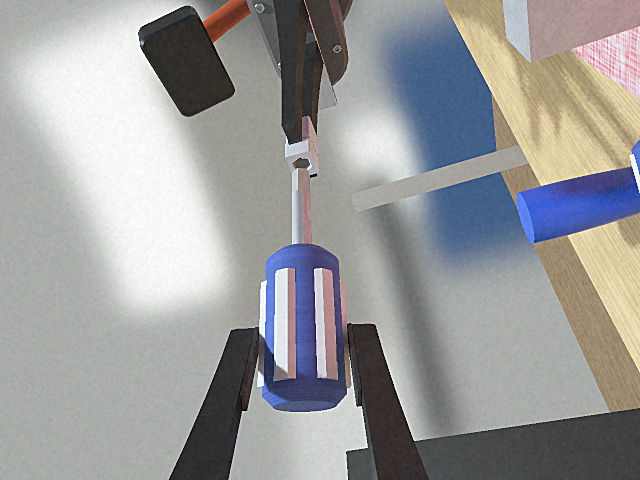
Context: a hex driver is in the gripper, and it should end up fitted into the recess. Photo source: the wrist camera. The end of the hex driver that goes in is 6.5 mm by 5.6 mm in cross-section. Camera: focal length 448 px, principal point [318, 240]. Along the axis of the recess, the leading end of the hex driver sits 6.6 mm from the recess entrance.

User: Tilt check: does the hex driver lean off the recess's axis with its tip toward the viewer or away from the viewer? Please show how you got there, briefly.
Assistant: If it were straight, the hex driver would be seen about 39° from end-on
It's seen about 51° from end-on
Its tail end leans 51 - 39 = 12° away from the viewer, so its tip points toward the viewer
Answer: Toward

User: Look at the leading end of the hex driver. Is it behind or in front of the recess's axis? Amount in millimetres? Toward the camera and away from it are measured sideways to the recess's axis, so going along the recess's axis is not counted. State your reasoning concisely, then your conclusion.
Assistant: Tip at [300, 172], recess at [302, 165]
Gap along the axis ≈ 6.6 mm
Pushed straight in, it lands at [300, 160]
Its miss has a component of 4.3 px toward the viewer
Scale that way ≈ 2.14 px/mm
Offset = 4.3 / 2.14 = 2.0 mm
Answer: In front, 2.0 mm

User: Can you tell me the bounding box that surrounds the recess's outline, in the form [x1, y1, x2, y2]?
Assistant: [293, 158, 310, 171]

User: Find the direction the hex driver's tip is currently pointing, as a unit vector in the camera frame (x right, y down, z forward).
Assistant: [-0.03, -0.87, 0.50]

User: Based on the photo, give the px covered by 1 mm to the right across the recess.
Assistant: 2.7

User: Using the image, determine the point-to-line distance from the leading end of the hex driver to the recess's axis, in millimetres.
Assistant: 2.1 mm
